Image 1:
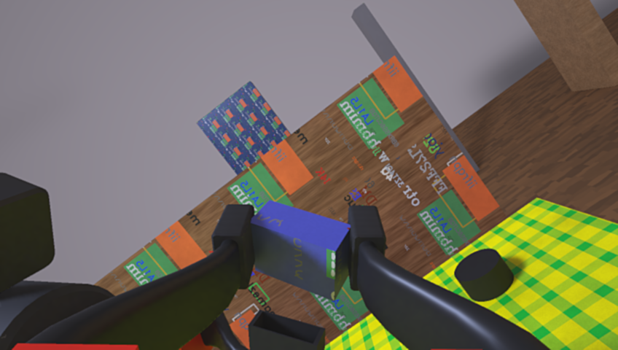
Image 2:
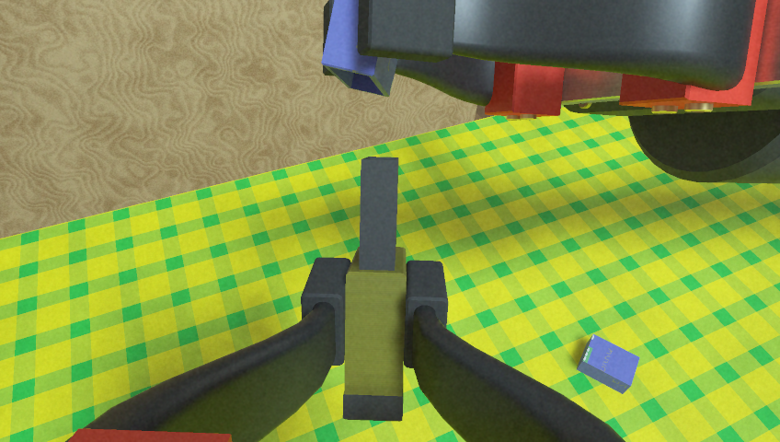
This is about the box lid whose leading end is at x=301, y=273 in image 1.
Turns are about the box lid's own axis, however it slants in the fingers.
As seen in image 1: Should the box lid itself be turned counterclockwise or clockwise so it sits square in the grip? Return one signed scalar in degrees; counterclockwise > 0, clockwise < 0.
26
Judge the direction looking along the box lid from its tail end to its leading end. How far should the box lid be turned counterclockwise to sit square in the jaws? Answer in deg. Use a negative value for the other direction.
26
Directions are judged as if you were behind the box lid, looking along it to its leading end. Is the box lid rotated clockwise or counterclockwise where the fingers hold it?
clockwise
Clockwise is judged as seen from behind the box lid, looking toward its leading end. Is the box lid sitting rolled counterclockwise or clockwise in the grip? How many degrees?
26° clockwise
